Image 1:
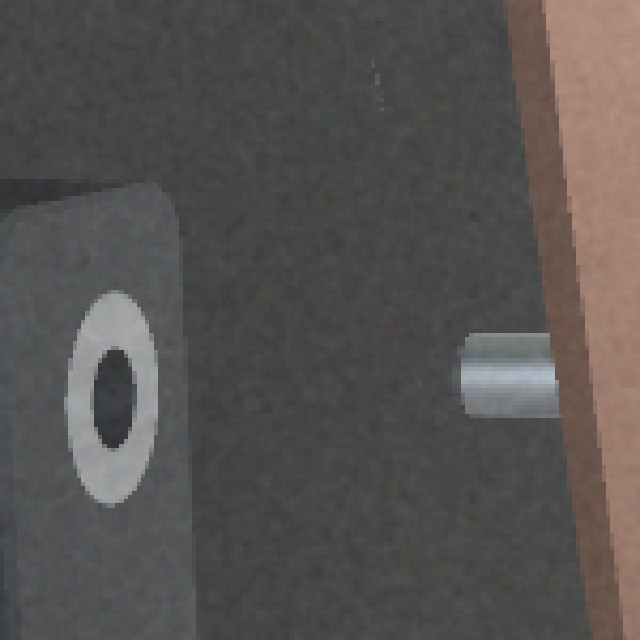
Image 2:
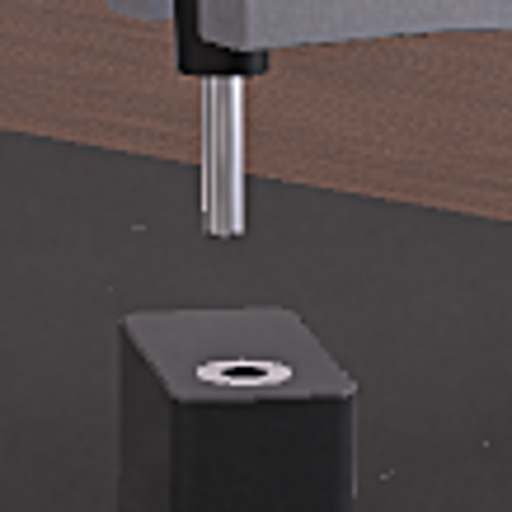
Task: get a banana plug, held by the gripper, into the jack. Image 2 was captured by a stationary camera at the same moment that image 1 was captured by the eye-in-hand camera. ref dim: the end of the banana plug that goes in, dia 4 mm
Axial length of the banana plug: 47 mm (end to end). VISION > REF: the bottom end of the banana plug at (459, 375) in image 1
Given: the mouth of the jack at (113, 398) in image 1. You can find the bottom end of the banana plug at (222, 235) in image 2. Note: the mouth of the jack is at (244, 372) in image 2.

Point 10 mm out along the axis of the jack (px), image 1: (326, 402)
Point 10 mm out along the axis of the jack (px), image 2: (246, 282)
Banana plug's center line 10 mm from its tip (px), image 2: (222, 143)
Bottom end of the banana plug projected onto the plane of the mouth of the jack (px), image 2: (220, 376)
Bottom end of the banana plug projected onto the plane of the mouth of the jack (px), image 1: (136, 369)

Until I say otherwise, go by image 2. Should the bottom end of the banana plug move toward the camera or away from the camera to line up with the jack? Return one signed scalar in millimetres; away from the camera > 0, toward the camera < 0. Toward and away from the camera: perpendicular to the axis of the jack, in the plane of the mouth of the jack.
1.4

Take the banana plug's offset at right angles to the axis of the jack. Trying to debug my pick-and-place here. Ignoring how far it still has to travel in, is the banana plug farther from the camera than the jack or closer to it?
Closer
